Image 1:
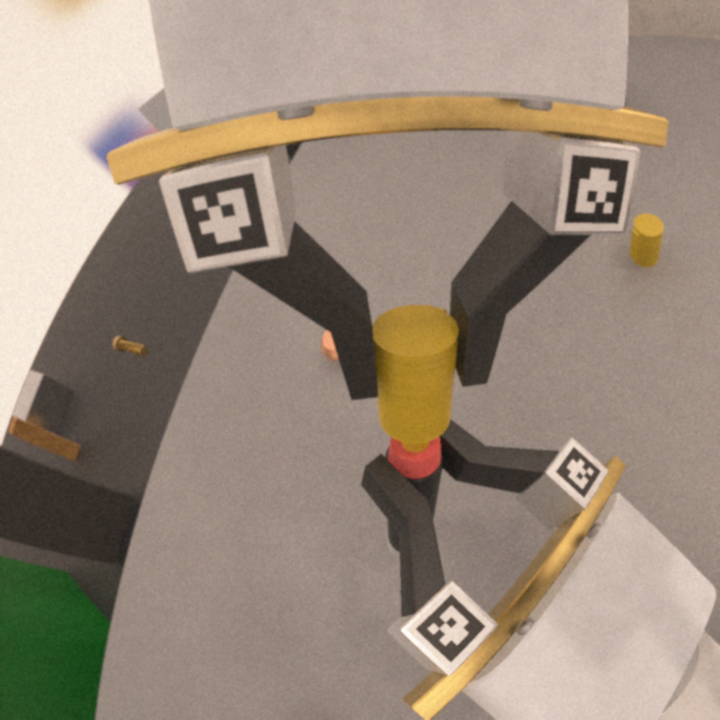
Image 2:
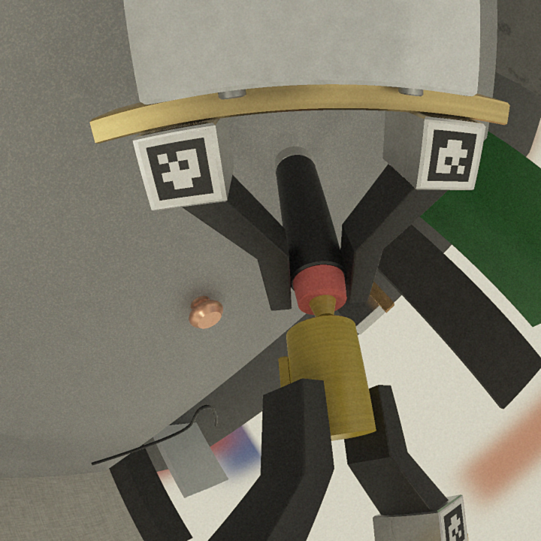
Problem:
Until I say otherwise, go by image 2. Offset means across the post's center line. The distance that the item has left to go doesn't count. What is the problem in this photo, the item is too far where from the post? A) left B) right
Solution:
A

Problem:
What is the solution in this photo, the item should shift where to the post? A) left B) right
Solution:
B

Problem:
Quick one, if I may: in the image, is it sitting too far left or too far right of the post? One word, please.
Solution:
left

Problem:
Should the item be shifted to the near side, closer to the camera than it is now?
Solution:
Yes

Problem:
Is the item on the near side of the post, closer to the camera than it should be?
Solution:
No

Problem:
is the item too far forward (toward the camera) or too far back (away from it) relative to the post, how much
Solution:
too far back, 1.7 mm
